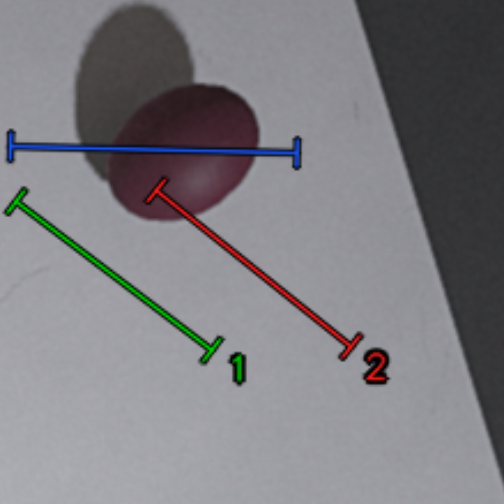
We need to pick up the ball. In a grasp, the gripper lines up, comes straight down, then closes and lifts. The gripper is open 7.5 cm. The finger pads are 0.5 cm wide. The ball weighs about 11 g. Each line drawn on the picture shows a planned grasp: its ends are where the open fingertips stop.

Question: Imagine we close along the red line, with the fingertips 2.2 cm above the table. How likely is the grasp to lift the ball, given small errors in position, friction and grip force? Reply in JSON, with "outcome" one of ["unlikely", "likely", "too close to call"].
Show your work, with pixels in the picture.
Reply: Open fingertips: (156, 190) and (351, 346)
Way in: a finger hits the ball at (175, 181).
Answer: {"outcome": "unlikely"}
